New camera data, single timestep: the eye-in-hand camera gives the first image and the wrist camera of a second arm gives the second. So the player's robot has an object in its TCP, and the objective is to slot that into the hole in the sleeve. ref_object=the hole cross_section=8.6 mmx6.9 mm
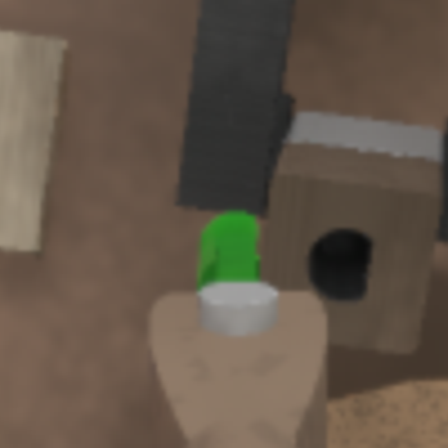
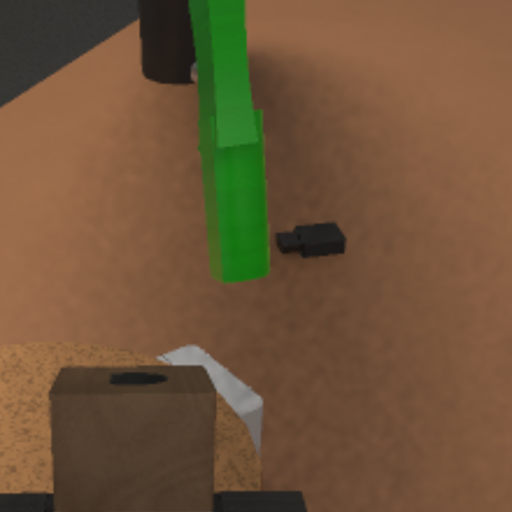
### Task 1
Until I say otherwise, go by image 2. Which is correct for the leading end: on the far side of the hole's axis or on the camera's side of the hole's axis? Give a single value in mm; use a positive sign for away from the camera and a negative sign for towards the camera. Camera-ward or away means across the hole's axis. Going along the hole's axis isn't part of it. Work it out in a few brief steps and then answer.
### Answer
Image 2: leading end at (235, 277), hole at (132, 378)
Image 1: leading end at (235, 247), hole at (345, 266)
Let g be the gap along the axis, d the offset away from image 2's camera, and s the offset to the right in image 2
s ≈ 12.2 mm
In image 2 it looks 11.3 mm out along the axis: 0.98 g + 0.17 d - 0.01 s = 11.3
In image 1 it looks 0.0 mm out along the axis: 0.33 g + 0.94 d - 0.03 s = 0.0
Solving: g = 12.3 mm, d = -3.9 mm
So: -3.9

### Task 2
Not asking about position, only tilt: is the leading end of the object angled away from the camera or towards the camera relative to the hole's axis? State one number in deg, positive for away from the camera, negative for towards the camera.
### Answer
4
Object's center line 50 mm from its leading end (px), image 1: (239, 417)
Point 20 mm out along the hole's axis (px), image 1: (334, 328)
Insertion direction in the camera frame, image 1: [0.13, -0.48, 0.87]
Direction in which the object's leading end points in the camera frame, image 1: [0.00, -0.44, 0.90]
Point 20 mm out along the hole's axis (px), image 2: (131, 206)
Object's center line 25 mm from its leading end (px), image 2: (218, 23)
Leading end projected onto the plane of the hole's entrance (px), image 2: (231, 384)
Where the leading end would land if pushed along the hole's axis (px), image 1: (248, 213)

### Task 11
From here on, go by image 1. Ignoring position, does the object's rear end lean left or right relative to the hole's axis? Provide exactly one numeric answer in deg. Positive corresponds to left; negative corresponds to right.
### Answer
-6

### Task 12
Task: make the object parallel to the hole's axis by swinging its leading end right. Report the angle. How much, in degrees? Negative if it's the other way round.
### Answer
6
